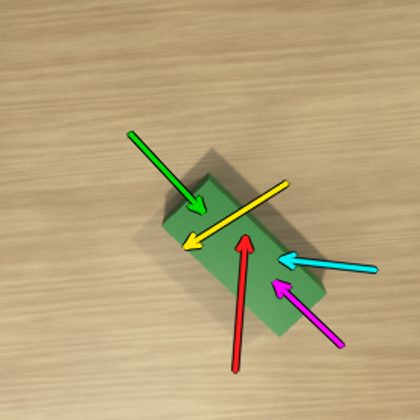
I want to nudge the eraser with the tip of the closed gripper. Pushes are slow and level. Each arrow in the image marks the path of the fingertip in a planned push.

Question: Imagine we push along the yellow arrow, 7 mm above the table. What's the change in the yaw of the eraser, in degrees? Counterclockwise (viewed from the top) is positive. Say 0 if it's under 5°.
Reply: 45

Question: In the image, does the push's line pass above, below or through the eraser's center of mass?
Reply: Above it

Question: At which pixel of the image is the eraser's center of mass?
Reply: [244, 254]
